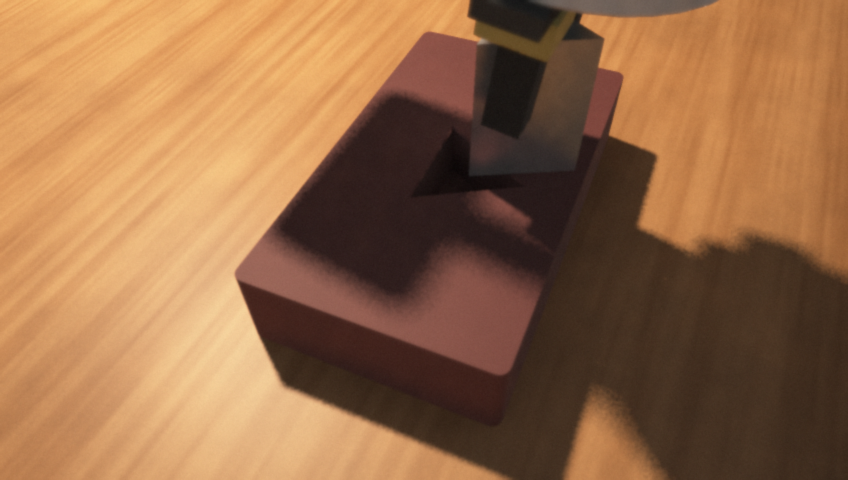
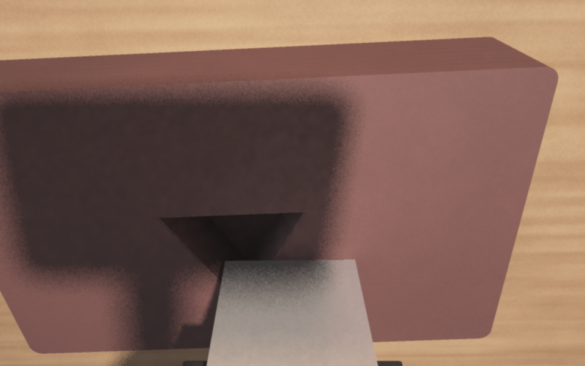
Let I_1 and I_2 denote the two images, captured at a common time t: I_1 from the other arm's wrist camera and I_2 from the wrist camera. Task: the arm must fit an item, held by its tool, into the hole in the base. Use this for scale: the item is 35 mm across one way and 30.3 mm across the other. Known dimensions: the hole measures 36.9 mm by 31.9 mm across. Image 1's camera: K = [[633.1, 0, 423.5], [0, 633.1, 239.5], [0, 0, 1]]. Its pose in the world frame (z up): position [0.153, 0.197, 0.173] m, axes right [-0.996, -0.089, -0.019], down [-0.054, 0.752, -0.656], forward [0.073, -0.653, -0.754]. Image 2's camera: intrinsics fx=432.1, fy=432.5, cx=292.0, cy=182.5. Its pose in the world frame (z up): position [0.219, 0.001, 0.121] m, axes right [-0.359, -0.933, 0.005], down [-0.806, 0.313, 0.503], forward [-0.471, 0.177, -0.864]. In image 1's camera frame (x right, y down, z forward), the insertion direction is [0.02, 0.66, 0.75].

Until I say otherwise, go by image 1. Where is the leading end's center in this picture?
(516, 152)
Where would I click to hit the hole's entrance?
(462, 168)
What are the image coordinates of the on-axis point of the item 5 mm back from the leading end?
(518, 141)
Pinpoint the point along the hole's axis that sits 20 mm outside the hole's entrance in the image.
(464, 120)
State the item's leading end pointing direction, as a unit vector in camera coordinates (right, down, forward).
[0.01, 0.66, 0.75]
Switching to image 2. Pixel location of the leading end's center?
(290, 288)
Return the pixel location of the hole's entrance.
(235, 249)
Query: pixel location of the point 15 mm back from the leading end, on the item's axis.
(291, 330)
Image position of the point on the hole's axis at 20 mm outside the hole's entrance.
(225, 305)
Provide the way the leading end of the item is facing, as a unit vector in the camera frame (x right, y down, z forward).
[-0.02, -0.51, 0.86]
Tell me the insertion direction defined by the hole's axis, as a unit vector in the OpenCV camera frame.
[0.00, -0.50, 0.86]
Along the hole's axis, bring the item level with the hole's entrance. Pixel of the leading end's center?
(290, 287)
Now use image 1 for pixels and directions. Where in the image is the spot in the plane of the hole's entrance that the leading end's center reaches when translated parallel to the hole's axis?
(516, 153)
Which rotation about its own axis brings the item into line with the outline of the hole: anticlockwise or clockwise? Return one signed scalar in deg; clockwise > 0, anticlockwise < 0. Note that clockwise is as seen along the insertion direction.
-3
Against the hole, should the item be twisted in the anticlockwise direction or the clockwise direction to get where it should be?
anticlockwise
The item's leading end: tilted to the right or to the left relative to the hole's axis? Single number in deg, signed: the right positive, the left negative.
-1
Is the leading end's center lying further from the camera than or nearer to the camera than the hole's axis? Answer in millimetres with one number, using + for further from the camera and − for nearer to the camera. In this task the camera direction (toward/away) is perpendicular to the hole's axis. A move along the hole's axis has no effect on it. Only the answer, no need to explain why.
9
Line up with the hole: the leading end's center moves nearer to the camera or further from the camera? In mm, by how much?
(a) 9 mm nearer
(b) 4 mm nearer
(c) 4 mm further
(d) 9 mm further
a
